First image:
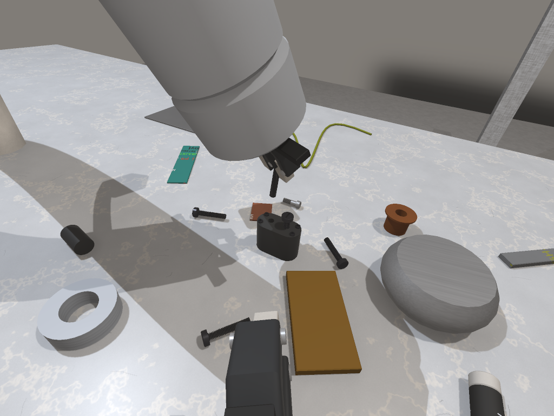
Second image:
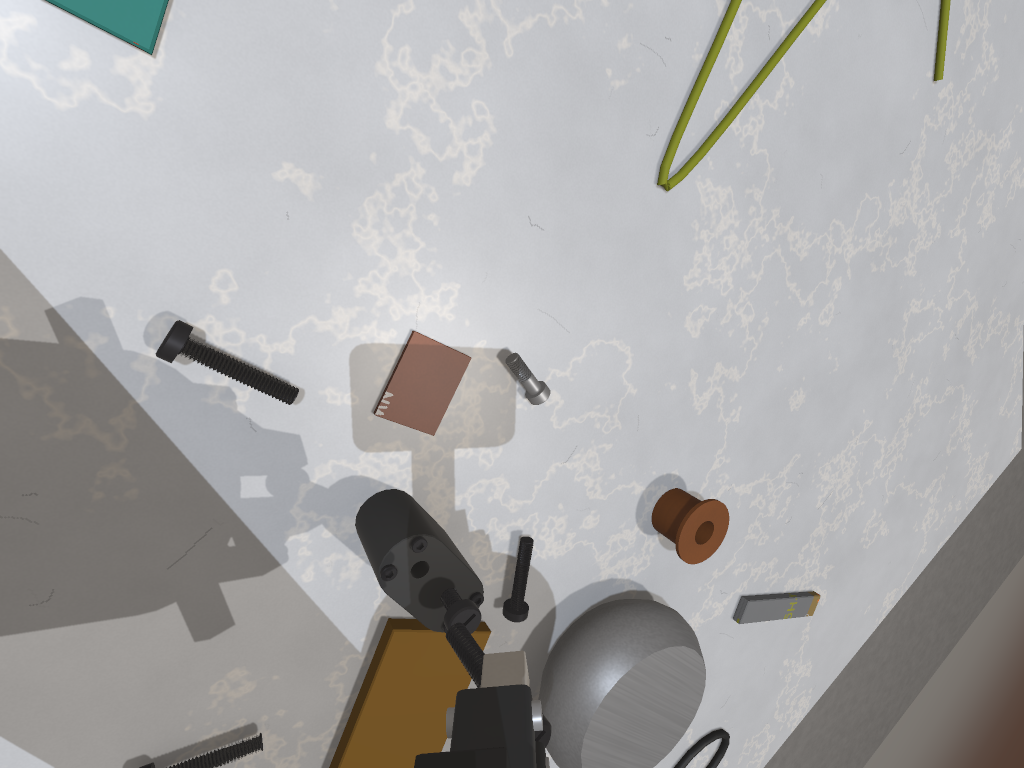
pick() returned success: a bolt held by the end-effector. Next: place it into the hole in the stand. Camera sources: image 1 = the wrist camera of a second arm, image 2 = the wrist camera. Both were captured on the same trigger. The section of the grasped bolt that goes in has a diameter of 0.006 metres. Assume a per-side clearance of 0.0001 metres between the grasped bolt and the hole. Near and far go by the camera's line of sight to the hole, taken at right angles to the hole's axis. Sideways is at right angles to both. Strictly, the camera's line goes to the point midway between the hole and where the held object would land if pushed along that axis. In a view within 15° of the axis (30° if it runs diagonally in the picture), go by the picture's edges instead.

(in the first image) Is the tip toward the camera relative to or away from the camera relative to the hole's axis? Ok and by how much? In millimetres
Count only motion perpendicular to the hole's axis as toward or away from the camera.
0.0 mm

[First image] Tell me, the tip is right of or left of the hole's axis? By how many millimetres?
0.0 mm

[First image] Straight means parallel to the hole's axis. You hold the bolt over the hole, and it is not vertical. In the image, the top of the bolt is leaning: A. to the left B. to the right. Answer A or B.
B

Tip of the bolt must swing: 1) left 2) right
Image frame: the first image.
2
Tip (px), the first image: (272, 195)
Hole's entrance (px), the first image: (271, 220)
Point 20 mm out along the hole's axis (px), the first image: (272, 204)
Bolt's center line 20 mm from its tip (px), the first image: (275, 177)
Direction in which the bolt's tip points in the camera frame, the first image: [-0.15, 0.78, 0.61]
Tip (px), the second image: (455, 631)
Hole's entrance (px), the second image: (420, 569)
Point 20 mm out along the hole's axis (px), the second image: (442, 609)
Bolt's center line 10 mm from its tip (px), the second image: (472, 657)
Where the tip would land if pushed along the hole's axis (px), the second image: (420, 569)
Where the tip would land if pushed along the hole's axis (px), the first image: (271, 220)
